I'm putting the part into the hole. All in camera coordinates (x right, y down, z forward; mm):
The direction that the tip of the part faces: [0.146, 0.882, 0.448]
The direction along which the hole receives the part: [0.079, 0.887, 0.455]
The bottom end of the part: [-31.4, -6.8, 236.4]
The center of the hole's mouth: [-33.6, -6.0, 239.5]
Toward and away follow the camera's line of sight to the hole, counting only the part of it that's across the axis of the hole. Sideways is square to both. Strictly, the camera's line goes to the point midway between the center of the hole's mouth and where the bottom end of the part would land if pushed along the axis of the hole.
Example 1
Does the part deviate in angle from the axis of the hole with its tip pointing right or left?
right

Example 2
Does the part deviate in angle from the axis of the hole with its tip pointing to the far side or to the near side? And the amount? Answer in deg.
near side, 1°

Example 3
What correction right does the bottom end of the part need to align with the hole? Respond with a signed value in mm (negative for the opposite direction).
-1.9

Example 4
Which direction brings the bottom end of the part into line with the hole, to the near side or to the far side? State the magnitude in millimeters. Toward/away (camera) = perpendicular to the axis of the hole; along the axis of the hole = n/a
far side, 2.7 mm
